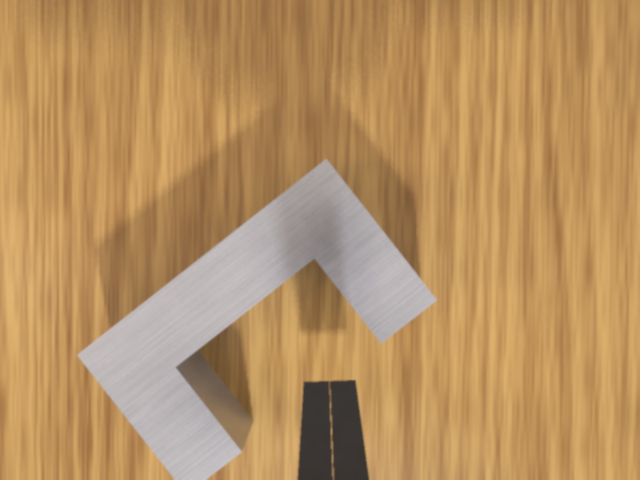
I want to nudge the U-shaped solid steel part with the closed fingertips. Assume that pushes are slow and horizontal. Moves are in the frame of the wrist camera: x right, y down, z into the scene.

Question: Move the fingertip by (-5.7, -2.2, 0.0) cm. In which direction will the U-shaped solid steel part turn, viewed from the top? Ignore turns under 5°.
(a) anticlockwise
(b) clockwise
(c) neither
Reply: b

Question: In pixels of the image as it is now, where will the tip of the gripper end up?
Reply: (127, 316)

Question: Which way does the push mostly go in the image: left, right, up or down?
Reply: left

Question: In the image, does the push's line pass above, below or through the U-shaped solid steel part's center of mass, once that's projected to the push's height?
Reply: Below it
